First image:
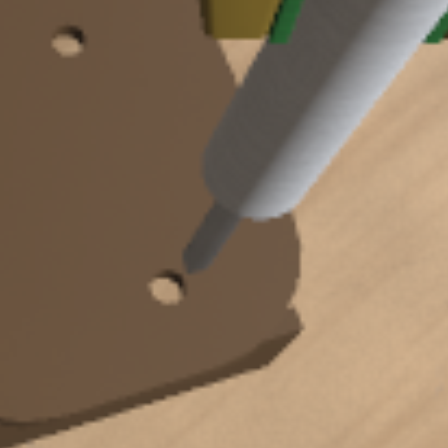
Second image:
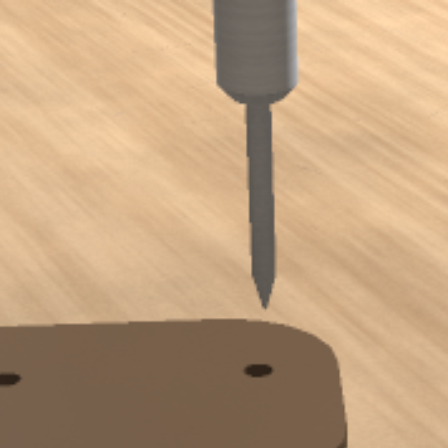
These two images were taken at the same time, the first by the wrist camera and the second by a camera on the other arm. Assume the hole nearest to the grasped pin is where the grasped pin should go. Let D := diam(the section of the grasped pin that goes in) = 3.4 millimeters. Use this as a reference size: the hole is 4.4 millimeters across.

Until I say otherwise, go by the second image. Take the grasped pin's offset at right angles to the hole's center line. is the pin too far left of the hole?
no
